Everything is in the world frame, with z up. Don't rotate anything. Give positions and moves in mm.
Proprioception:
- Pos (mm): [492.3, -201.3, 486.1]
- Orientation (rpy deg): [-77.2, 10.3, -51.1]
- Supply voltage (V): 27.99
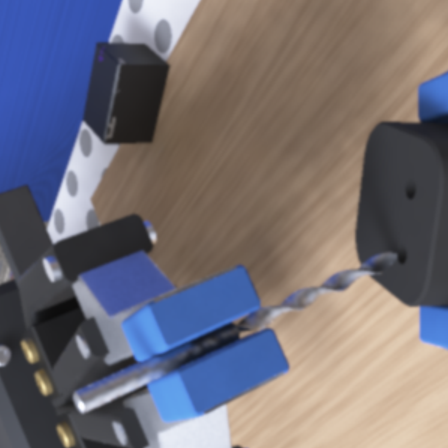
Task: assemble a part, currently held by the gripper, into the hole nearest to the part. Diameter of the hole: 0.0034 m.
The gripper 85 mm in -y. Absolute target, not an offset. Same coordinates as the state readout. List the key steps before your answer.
Now at [492.3, -201.3, 486.1]
Move by [0.0, -85.0, 0.0]
x: 492.3 + 0.0 = 492.3
y: -201.3 - 85.0 = -286.3
z: 486.1 + 0.0 = 486.1
Answer: [492.3, -286.3, 486.1]
